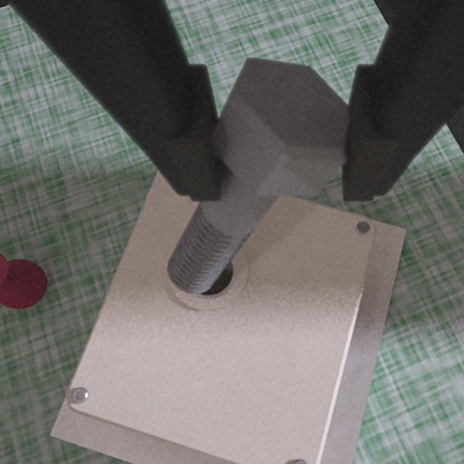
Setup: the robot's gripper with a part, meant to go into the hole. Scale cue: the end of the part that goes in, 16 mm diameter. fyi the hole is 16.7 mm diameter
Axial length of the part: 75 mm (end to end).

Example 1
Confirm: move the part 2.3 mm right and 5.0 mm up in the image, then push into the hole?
Not yet. Swing the part's top 24° left and 13° down in the image, pivoting on its bottom. Then make that move, and push it straight in.
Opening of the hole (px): [208, 270]
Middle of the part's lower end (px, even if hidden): [191, 271]
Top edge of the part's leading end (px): [191, 250]
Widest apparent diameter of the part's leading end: 48 px
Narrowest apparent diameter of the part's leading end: 41 px
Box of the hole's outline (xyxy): [184, 247, 232, 294]
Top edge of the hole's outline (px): [209, 247]
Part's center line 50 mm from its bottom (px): [251, 177]
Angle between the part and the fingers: 28°
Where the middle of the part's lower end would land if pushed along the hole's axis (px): [201, 284]
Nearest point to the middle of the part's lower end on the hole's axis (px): [200, 255]
